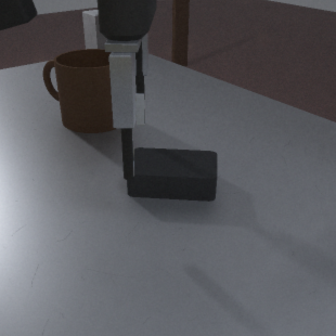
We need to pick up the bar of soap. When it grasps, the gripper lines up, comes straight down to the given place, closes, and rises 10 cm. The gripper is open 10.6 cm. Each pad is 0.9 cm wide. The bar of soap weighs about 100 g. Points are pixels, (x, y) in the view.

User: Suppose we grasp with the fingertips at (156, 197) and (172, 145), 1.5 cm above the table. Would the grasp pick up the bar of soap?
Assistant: Yes.
